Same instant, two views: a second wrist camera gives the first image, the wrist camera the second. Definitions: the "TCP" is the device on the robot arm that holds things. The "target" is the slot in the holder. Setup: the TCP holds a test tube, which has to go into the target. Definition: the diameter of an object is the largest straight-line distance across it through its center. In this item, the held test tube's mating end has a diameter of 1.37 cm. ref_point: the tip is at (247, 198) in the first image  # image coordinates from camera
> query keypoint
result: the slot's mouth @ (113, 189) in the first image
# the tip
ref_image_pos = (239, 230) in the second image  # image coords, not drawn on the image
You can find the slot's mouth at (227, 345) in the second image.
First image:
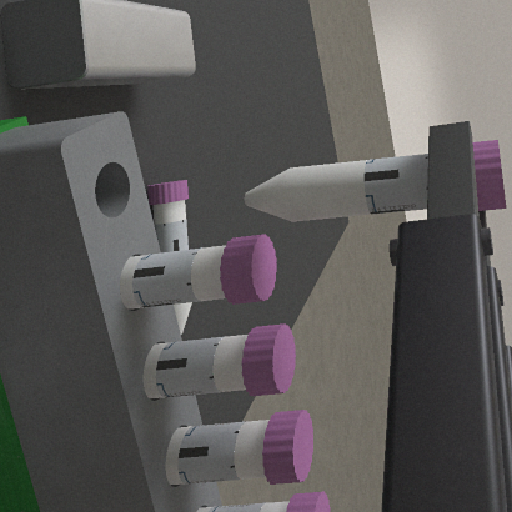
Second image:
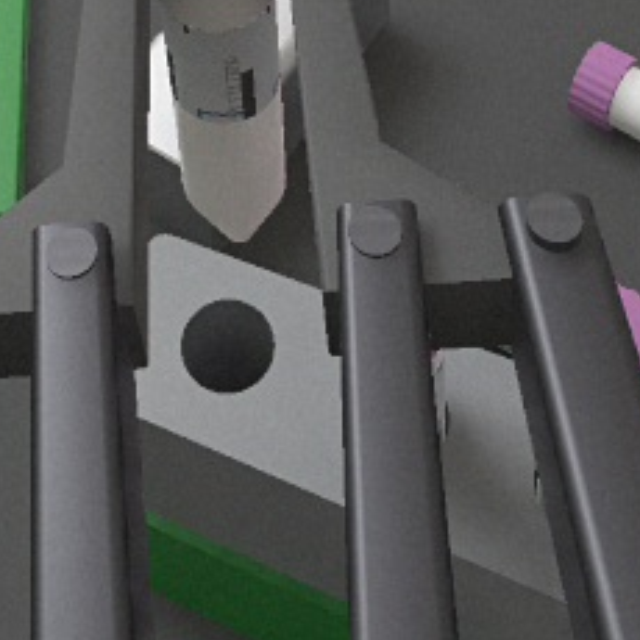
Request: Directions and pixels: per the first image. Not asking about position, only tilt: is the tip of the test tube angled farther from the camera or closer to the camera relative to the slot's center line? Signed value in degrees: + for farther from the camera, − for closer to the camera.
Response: -1
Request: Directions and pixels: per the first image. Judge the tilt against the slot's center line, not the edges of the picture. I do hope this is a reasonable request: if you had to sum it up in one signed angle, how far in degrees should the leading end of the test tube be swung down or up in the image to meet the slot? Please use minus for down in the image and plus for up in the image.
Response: -2°
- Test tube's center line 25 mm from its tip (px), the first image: (339, 189)
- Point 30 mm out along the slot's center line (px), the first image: (217, 175)
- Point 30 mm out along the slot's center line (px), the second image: (207, 233)
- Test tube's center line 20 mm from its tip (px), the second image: (230, 141)
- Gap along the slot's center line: 37.9 mm
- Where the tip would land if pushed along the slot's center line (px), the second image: (262, 374)
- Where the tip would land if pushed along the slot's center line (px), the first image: (114, 216)
